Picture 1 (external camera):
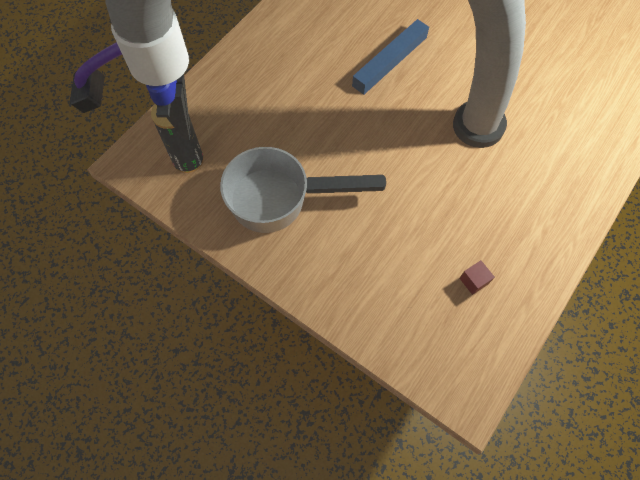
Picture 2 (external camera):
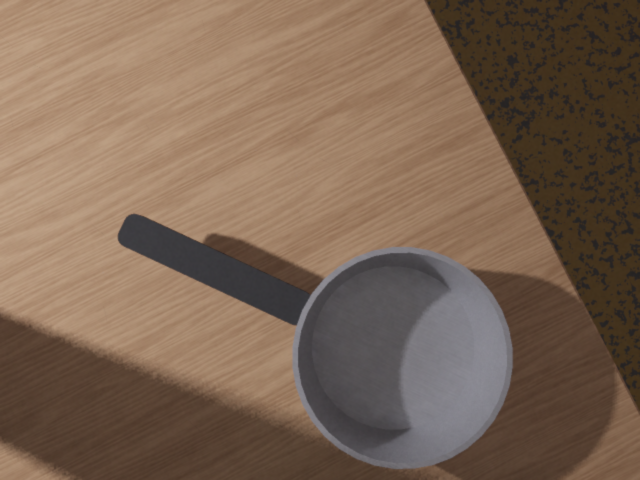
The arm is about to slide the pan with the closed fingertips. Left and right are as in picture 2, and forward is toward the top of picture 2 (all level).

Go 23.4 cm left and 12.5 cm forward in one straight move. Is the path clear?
Yes
